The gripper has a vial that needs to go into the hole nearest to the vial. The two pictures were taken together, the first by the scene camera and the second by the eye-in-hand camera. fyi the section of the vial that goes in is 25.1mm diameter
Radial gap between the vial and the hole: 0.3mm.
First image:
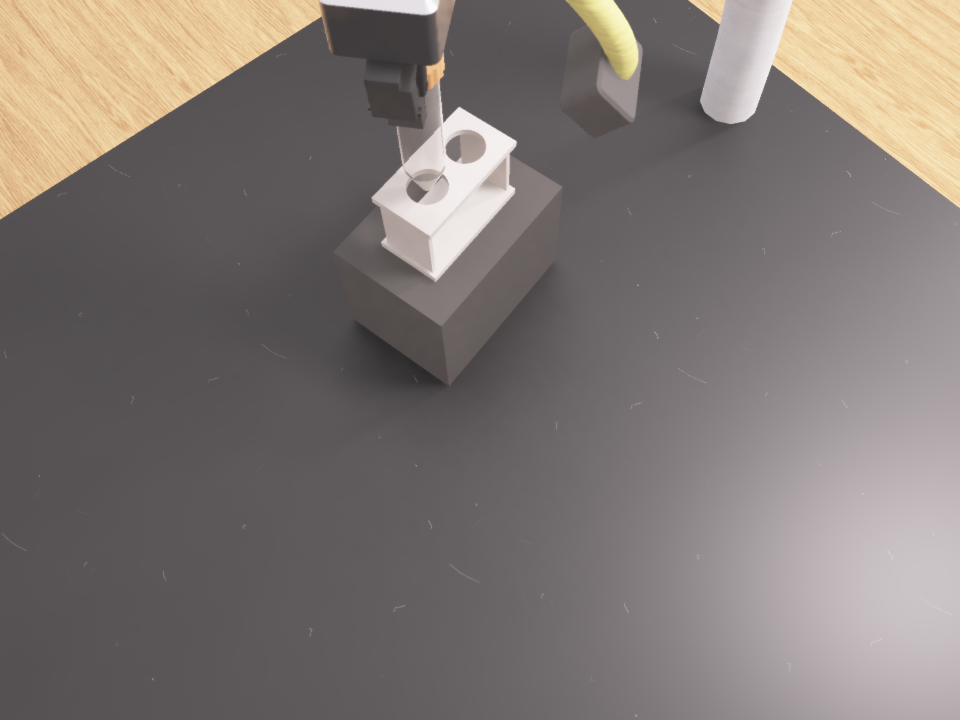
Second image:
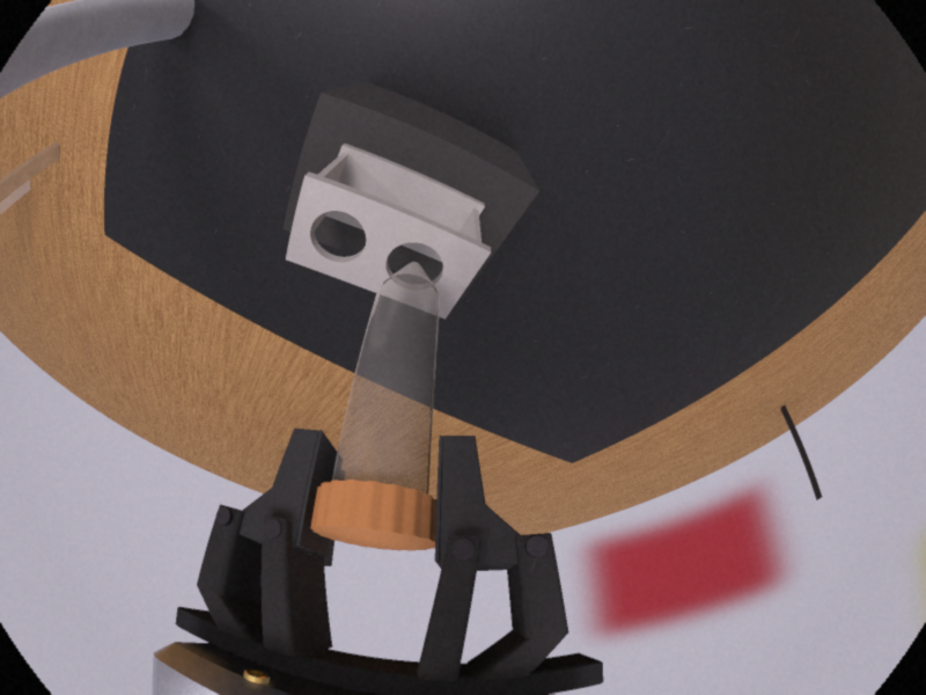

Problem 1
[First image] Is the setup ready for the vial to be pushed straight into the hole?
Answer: Yes. It's lined up and straight, so push it straight in.
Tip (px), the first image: (427, 186)
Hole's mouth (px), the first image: (427, 186)
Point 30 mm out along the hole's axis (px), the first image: (423, 155)
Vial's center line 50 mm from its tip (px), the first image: (420, 132)
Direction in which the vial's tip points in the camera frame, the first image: [0.02, 0.42, 0.91]
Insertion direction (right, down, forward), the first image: [0.02, 0.42, 0.91]
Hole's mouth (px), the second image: (414, 267)
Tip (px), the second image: (414, 267)
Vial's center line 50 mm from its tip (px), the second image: (398, 352)
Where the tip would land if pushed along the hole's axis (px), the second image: (414, 267)
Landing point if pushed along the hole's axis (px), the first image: (427, 186)
